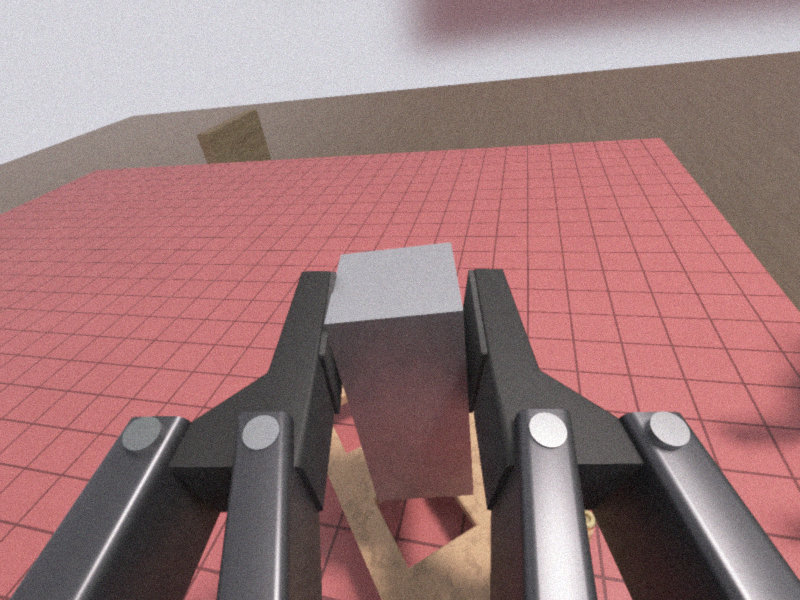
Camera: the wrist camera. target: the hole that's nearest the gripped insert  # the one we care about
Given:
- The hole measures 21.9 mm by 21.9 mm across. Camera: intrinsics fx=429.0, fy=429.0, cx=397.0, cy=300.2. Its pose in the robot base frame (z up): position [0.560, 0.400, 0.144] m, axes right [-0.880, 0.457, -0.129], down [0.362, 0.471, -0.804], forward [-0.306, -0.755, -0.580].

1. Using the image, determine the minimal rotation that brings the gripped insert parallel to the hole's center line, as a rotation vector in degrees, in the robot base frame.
[0, 0, 0]
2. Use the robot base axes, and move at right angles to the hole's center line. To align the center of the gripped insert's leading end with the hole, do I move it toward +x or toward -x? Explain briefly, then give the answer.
Move to the right ≈ -2.6 mm, along [-0.93, 0.36, 0.00]
Move further from the camera ≈ 2.7 mm, along [-0.36, -0.93, 0.00]
x: -2.6 × -0.93 + 2.7 × -0.36 = 1.4 mm
So: +x
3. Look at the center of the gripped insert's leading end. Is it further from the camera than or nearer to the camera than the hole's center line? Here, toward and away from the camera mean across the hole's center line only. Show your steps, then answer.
Bottom at (423, 455), hole at (423, 511)
Gap along the axis ≈ 30.6 mm
Pushed straight in, it lands at (433, 518)
Its miss has a component of 9.3 px nearer to the camera
Scale that way ≈ 3.43 px/mm
Offset = 9.3 / 3.43 = 2.7 mm
So: nearer
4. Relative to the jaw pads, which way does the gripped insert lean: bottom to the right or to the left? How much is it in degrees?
7 degrees right
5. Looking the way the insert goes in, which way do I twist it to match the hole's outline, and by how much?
Counterclockwise, 28°
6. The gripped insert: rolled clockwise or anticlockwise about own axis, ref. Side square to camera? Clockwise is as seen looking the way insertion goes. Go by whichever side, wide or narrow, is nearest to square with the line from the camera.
clockwise
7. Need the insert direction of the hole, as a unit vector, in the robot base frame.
[0.00, 0.00, -1.00]
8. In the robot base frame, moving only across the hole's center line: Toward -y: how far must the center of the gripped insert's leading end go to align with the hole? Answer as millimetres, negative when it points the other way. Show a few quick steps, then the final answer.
Move to the right ≈ -2.6 mm, along [-0.93, 0.36, 0.00]
Move further from the camera ≈ 2.7 mm, along [-0.36, -0.93, 0.00]
y: -2.6 × 0.36 + 2.7 × -0.93 = -3.4 mm
So: 3.4
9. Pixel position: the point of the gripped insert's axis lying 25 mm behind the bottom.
(411, 385)
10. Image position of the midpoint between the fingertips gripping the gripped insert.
(402, 305)
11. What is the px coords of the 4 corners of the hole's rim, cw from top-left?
(374, 499), (435, 464), (476, 524), (408, 567)
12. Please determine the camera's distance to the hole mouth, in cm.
14.0 cm
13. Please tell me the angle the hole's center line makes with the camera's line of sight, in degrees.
28
